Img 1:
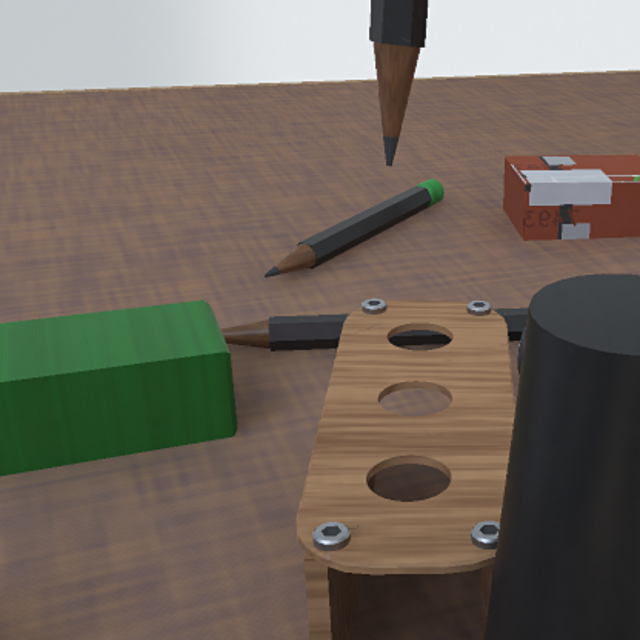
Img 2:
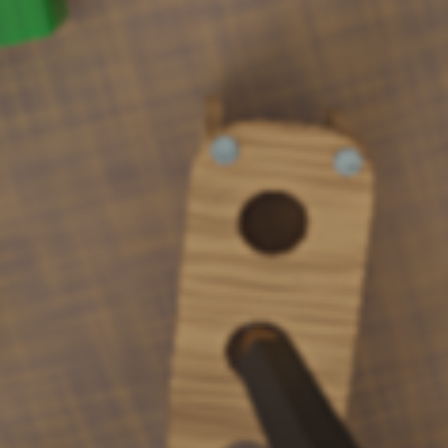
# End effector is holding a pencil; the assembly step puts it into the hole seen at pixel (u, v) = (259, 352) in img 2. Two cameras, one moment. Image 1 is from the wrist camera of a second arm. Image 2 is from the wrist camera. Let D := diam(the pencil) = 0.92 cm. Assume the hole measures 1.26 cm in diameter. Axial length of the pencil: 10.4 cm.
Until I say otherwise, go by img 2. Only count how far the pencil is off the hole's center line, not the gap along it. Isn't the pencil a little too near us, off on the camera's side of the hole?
Yes
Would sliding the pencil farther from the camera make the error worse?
No
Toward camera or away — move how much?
20.2 mm away from the camera.
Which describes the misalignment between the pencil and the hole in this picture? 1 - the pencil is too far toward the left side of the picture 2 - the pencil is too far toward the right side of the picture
1
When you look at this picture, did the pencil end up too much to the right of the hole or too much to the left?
left
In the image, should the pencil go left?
No
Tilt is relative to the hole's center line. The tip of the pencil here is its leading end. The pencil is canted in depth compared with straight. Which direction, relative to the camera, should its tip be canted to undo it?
Toward the camera
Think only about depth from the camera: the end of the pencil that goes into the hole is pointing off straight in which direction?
Away from the camera
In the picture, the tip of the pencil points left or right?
left
